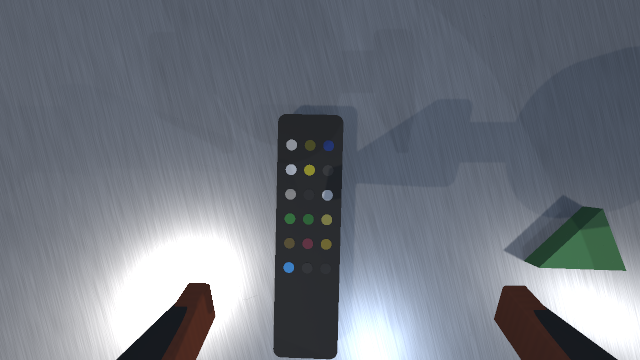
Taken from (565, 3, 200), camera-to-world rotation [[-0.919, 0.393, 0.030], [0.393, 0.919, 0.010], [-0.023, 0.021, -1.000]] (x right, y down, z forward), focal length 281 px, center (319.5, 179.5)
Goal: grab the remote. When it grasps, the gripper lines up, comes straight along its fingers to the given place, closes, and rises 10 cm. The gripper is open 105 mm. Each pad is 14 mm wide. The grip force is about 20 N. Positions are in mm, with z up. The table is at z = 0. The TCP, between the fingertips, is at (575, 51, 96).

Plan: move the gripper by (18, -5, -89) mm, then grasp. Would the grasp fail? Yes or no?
No

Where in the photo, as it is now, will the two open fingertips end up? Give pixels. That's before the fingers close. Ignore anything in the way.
(238, 246) and (390, 247)

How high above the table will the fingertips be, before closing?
7 mm
